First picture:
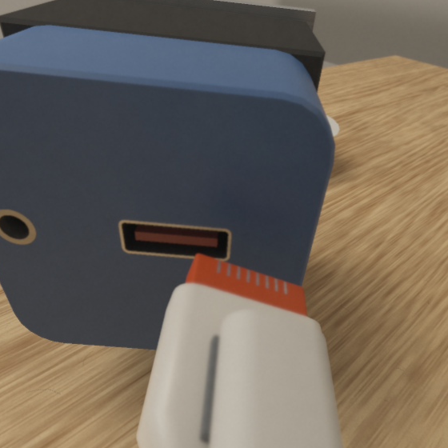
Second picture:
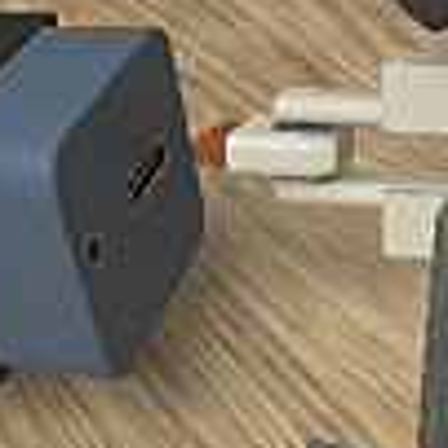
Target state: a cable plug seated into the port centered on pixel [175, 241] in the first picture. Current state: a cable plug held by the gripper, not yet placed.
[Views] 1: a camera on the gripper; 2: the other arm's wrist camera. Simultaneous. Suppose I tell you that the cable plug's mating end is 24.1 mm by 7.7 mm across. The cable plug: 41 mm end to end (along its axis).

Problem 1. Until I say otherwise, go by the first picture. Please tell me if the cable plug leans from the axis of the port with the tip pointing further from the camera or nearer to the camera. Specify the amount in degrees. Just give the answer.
1° nearer
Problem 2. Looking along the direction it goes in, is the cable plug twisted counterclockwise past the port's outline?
No.
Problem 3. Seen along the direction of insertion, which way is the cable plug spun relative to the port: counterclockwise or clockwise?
It's spun clockwise.
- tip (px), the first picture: (245, 282)
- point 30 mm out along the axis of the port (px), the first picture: (148, 341)
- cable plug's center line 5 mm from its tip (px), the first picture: (245, 299)
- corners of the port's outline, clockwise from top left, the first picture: (120, 221), (228, 231), (226, 259), (125, 250)
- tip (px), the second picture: (209, 141)
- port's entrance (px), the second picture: (147, 171)
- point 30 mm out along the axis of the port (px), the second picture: (246, 176)
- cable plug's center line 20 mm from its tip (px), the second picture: (274, 144)
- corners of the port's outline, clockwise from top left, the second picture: (160, 136), (165, 160), (133, 208), (127, 183)
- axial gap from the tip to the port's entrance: 12.9 mm
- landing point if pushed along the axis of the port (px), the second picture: (168, 139)
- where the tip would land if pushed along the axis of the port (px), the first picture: (247, 246)
